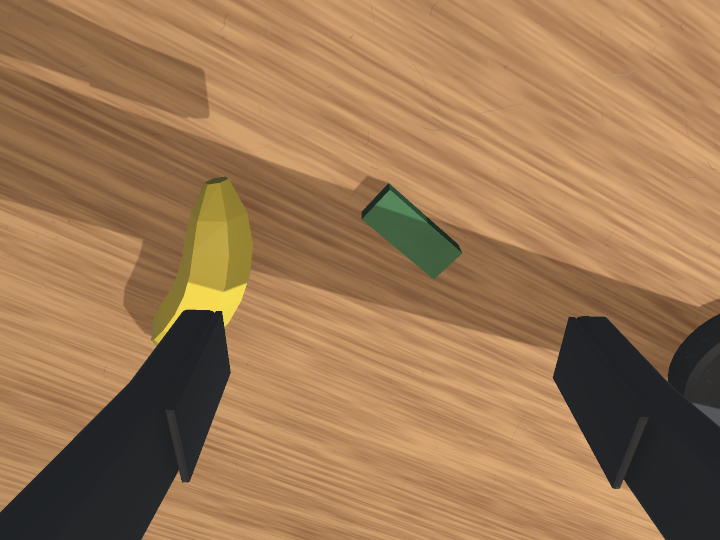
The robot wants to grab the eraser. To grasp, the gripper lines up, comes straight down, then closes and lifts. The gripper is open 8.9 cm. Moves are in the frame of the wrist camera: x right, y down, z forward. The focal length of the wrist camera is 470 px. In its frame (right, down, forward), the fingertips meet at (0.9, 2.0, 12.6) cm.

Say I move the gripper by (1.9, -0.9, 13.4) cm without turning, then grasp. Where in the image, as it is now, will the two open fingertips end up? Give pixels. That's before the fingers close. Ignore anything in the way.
(330, 289) and (491, 291)

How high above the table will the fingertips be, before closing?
1.0 cm

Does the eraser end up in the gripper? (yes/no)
no

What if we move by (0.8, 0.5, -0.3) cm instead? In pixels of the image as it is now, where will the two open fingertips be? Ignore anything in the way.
(253, 364) and (593, 370)

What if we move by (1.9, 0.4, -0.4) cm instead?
(296, 358) and (640, 364)

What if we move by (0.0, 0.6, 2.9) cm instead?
(251, 348) and (522, 352)

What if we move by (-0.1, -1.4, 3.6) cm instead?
(252, 286) and (511, 290)

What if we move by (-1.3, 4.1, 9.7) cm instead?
(257, 396) and (444, 399)

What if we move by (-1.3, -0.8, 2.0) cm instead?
(204, 305) and (490, 310)
